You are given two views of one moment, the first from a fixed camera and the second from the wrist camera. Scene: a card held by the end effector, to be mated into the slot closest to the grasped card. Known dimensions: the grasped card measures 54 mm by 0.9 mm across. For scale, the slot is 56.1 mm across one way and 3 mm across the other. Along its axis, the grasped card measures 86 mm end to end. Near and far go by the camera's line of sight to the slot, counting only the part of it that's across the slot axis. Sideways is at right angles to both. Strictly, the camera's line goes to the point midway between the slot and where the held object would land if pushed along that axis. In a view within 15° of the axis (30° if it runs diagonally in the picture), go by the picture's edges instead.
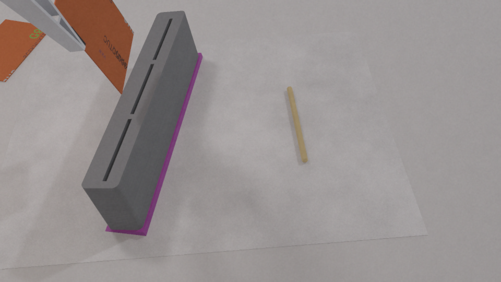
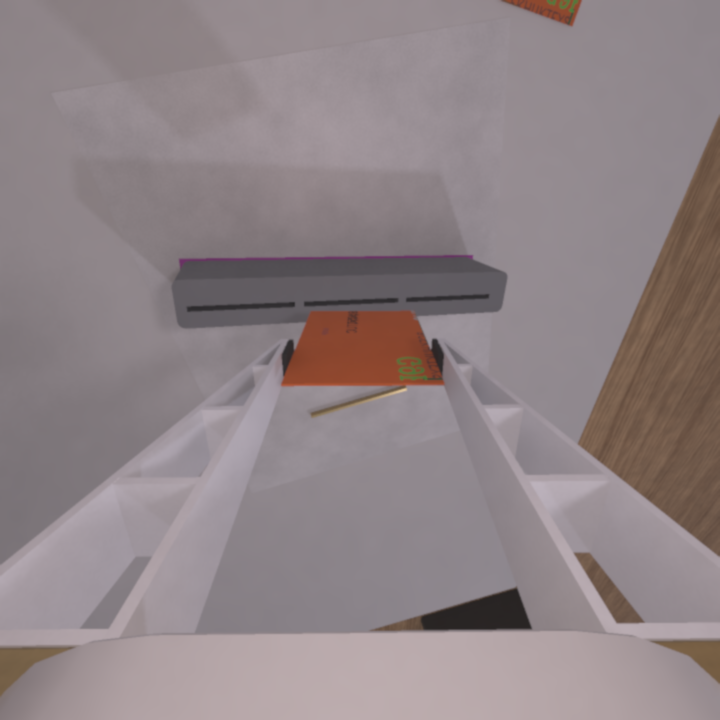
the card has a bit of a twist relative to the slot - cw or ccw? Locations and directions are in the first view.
ccw
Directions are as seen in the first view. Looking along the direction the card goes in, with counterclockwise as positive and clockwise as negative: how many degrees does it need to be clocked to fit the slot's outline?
-2°
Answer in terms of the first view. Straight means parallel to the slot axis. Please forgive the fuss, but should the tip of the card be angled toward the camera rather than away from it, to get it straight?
Yes
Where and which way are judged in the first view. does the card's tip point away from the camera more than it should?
yes
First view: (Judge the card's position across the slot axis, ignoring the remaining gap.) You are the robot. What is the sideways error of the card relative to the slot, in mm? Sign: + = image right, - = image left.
-2.5 mm
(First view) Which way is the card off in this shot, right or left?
It's off to the left.
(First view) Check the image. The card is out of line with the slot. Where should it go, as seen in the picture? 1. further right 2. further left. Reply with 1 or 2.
1
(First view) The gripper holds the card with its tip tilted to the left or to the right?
The tip is tilted to the right.
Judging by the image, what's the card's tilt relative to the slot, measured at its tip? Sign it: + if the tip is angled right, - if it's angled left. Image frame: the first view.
9°
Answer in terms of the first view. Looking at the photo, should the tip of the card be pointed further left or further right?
It should be pointed further left.
